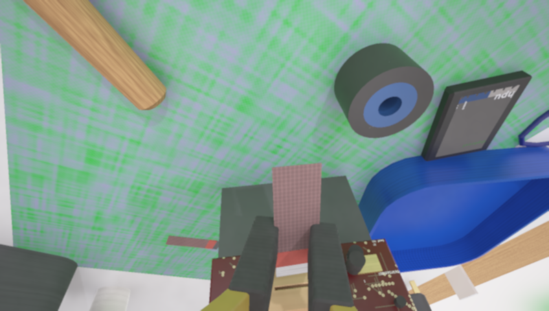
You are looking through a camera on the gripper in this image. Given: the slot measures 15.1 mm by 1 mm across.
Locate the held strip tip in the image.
[297, 273]

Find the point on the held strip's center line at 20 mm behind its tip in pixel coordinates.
[297, 224]

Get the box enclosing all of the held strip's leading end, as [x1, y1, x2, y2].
[276, 269, 317, 277]

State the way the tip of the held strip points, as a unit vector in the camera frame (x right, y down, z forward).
[0.03, 0.94, 0.34]

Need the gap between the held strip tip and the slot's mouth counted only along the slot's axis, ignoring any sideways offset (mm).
8.1 mm

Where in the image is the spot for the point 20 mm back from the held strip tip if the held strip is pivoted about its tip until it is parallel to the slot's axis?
[299, 248]

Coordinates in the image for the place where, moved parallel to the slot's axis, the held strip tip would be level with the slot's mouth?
[296, 281]

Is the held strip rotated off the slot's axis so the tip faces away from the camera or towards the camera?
Towards

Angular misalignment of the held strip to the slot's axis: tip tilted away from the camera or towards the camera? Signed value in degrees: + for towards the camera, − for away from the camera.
25.3

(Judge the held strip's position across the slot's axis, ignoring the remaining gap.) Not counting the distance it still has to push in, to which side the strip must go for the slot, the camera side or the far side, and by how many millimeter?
To the camera side, 1.7 mm.

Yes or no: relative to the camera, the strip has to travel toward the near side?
Yes

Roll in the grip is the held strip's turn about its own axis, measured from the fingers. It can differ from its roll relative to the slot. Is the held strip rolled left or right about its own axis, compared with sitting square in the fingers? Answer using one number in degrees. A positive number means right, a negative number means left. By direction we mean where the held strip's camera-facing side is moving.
16.7

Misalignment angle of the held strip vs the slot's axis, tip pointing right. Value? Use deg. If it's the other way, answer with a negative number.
4.7

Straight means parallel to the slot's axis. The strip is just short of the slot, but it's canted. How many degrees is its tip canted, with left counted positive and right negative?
-4.7°

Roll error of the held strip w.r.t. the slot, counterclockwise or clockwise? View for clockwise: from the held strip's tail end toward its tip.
Counterclockwise

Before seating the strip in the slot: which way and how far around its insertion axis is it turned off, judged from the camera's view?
counterclockwise 4.2°
